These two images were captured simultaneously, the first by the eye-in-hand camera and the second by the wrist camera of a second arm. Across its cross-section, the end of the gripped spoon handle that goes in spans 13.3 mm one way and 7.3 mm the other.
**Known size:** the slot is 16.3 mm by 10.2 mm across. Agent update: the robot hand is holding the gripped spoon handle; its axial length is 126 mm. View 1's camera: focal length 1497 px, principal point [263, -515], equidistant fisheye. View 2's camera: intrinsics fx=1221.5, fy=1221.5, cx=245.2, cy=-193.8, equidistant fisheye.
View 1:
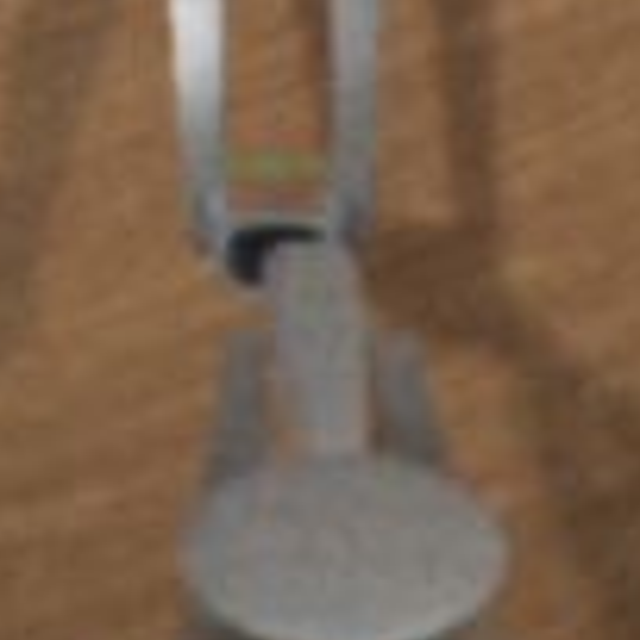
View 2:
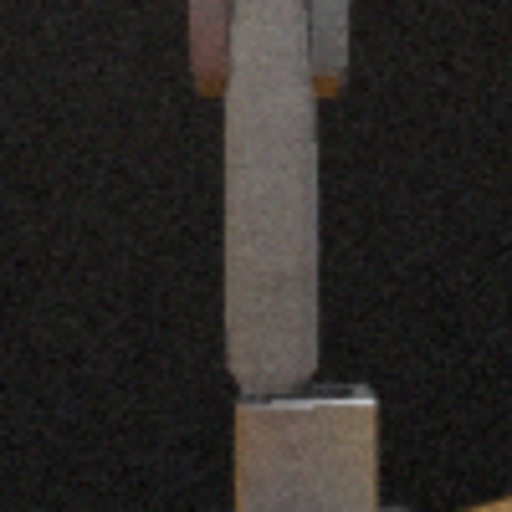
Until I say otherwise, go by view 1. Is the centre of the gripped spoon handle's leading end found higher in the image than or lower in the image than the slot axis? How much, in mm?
Lower, 0.6 mm
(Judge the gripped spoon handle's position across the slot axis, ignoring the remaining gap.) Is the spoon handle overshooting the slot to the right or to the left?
right
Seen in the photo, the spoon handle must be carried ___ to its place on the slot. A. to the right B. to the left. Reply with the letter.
B
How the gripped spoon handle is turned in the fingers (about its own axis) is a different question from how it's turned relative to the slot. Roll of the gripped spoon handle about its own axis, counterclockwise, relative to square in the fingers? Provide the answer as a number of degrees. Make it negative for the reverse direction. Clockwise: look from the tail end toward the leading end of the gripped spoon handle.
0
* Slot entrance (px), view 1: [277, 255]
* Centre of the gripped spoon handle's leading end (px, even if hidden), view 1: [308, 258]
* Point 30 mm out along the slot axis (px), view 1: [279, 307]
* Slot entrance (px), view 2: [304, 393]
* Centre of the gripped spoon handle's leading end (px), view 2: [272, 392]
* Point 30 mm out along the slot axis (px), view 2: [303, 194]
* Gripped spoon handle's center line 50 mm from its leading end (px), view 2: [269, 58]
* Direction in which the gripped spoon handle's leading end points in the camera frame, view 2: [0.01, 0.96, -0.27]
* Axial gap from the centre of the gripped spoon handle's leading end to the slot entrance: 0.2 mm
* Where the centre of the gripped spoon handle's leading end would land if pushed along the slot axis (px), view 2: [272, 393]
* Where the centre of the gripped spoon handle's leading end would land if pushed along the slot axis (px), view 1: [308, 258]
